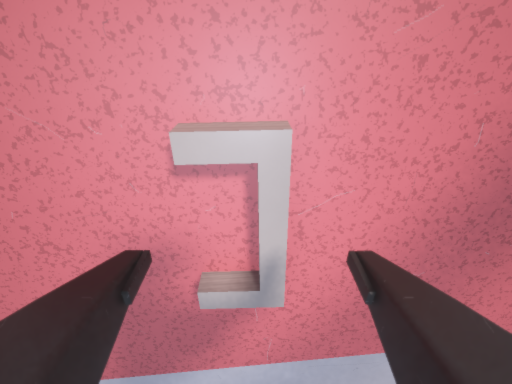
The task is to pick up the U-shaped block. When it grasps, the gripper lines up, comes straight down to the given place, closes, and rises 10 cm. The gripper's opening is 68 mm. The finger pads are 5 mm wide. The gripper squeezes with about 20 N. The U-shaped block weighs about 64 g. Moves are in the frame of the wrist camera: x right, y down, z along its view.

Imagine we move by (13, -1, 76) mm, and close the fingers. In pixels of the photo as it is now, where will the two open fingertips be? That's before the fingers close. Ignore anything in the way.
(220, 224) and (326, 224)

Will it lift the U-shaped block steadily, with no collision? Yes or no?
Yes
